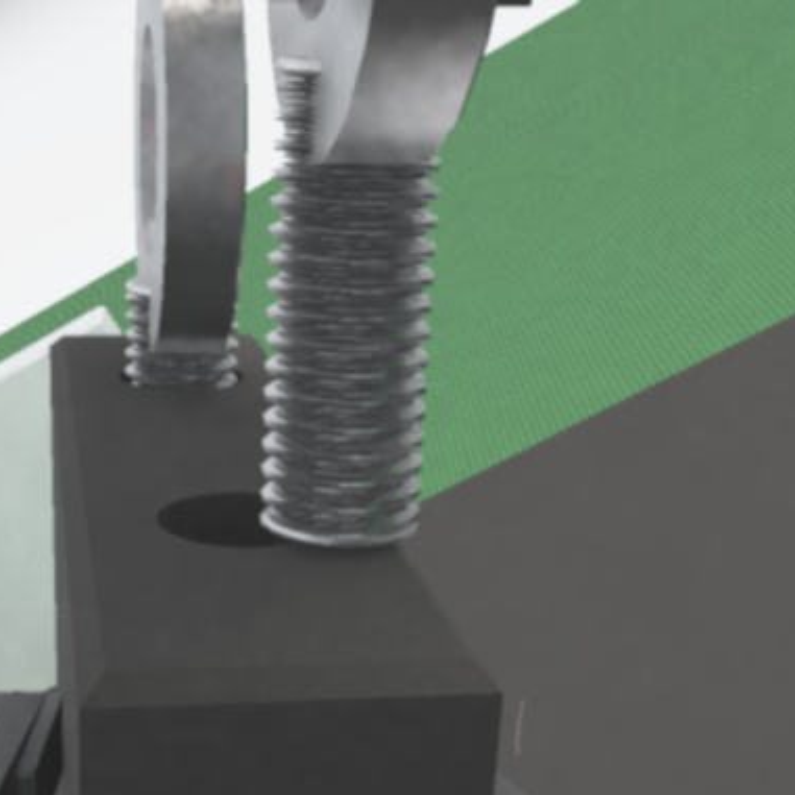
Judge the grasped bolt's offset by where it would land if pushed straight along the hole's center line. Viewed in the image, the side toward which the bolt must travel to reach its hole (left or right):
Left
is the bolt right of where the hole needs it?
yes
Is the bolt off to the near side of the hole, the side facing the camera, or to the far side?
near
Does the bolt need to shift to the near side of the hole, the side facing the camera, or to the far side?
far
